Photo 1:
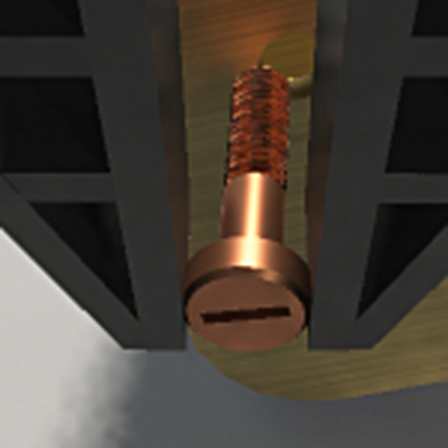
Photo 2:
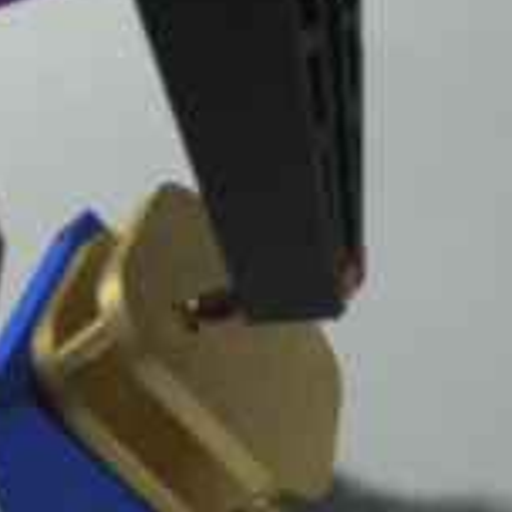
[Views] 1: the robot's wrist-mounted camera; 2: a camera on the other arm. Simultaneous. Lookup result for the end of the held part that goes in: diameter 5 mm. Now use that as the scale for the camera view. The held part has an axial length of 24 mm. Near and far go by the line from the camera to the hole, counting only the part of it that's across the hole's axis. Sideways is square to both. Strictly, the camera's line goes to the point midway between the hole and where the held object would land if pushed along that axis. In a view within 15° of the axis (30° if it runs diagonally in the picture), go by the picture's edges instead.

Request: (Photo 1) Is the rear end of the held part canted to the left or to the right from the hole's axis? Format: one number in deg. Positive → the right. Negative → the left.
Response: -3.8
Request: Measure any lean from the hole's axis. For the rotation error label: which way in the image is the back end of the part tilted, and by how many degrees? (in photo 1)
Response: Left, 3.8°
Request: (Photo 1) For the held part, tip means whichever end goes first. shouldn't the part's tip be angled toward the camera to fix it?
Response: no
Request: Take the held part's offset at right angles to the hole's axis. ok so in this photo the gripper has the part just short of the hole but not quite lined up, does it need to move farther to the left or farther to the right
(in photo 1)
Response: farther to the right
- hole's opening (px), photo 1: (293, 67)
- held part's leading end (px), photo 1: (261, 88)
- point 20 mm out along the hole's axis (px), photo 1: (300, 181)
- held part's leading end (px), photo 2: (199, 311)
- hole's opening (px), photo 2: (187, 317)
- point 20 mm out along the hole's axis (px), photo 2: (285, 247)
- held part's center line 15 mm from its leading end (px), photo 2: (287, 284)
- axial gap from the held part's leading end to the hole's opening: 3.7 mm
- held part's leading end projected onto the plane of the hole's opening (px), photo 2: (182, 324)
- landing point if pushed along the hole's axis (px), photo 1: (261, 69)
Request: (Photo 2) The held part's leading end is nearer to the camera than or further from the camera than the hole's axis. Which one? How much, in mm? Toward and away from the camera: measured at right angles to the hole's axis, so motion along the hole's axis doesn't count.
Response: 2.7 mm nearer
